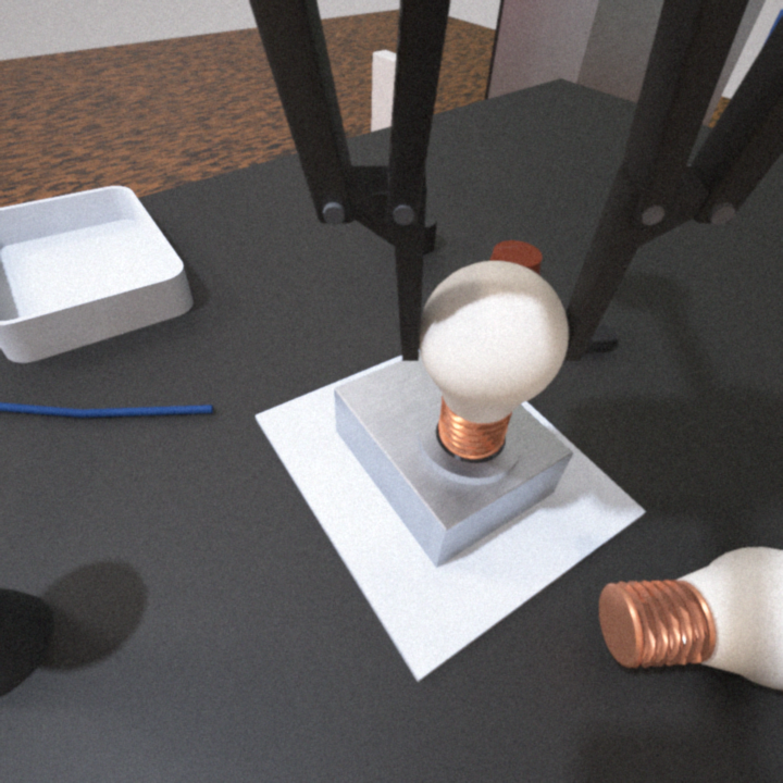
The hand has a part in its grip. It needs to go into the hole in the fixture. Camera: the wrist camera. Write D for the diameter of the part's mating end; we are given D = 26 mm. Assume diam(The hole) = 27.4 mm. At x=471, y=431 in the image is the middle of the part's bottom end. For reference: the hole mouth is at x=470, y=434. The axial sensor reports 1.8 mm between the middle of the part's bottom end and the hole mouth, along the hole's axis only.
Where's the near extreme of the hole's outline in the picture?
x=463, y=461
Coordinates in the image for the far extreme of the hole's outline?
x=477, y=409
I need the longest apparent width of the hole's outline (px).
71 px
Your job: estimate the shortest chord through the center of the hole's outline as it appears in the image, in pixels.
53 px
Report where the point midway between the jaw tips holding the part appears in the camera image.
x=489, y=347
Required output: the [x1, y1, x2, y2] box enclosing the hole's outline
[435, 408, 505, 463]
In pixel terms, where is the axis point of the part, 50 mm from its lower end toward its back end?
x=489, y=345
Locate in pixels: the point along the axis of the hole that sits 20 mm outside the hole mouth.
x=479, y=399
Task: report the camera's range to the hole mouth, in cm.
20.3 cm
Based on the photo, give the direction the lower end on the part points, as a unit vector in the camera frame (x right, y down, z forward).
[0.00, 0.59, 0.81]
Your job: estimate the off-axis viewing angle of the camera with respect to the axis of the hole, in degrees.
40°
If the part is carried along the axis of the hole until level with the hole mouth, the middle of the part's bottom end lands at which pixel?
x=470, y=434
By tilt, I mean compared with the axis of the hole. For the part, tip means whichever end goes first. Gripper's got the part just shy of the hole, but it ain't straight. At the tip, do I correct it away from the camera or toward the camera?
Toward
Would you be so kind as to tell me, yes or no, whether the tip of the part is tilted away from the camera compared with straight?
Yes
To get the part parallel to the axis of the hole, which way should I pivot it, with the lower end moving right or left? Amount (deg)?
left, 1°
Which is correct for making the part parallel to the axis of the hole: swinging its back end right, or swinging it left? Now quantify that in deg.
right, 1°
